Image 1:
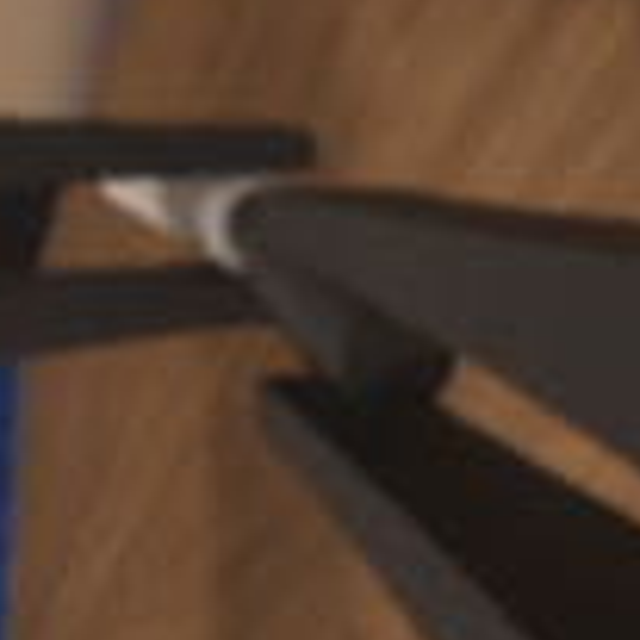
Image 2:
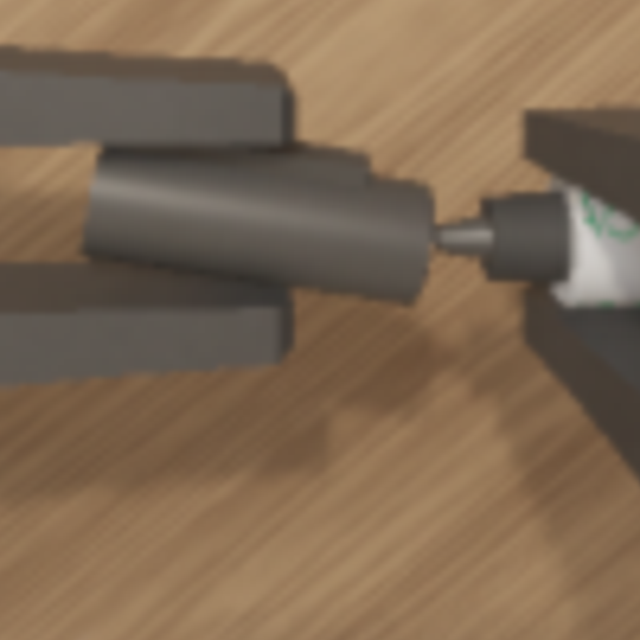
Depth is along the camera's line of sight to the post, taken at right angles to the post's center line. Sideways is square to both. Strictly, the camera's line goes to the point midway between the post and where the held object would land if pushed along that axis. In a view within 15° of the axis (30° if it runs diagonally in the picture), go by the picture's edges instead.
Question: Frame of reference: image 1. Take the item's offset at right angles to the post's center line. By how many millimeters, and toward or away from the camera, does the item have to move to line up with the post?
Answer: 1.5 mm away from the camera.
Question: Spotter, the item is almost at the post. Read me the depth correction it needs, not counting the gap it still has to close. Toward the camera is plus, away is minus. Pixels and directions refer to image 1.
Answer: -1.5 mm
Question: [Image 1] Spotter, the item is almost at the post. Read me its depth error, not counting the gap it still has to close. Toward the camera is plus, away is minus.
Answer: +1.5 mm
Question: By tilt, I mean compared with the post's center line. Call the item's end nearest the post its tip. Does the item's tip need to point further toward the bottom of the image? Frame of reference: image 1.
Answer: Yes
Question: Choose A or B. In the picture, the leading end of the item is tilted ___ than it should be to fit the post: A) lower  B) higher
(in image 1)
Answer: B
